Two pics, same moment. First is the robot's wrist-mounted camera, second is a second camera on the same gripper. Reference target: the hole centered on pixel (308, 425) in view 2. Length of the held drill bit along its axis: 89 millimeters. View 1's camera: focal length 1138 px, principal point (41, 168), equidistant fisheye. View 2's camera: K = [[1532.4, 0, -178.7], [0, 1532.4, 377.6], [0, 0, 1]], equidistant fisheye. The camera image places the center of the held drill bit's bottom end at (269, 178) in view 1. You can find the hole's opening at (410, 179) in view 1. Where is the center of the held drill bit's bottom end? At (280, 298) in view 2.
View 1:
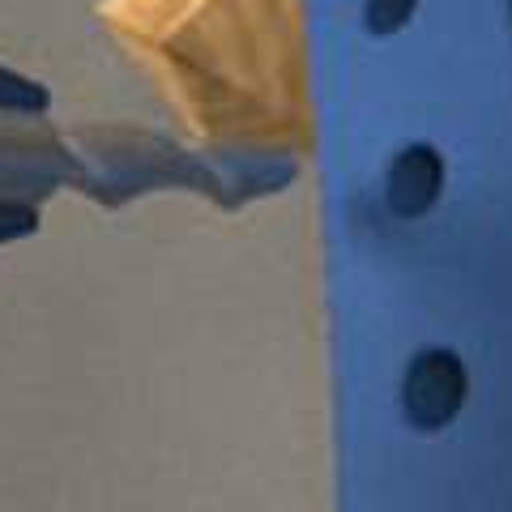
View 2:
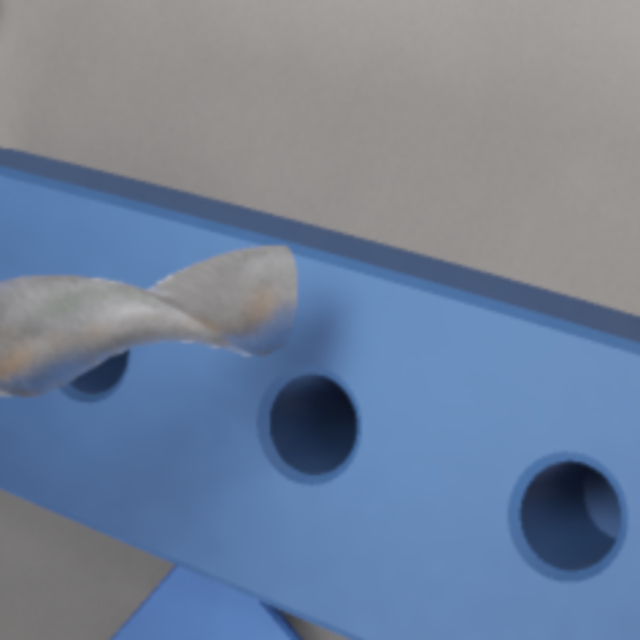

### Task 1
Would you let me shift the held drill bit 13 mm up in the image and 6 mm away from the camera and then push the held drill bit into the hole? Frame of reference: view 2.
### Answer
Not yet. That move goes the wrong way. Tilt the held drill bit's rear end 4.6 degrees up in the image and 20.2 degrees towards the camera, pivoting on its leading end. Move the held drill bit 13 mm down in the image and 6 mm away from the camera. Then push it straight in.
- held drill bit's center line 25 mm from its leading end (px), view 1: (166, 170)
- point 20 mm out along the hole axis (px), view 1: (314, 137)
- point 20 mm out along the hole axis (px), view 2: (209, 440)
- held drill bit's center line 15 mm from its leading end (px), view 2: (155, 317)
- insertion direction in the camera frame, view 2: [0.72, -0.04, 0.69]
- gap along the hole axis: 14 mm
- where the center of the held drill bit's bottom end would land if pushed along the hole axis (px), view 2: (346, 298)
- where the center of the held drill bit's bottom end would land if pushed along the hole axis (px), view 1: (335, 204)

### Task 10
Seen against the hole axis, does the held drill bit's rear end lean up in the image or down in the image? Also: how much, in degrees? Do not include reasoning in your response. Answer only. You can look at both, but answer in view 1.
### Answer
7.4 degrees down

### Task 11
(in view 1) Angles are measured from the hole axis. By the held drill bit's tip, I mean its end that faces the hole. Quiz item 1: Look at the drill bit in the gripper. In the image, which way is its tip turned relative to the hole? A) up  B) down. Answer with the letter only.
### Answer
A
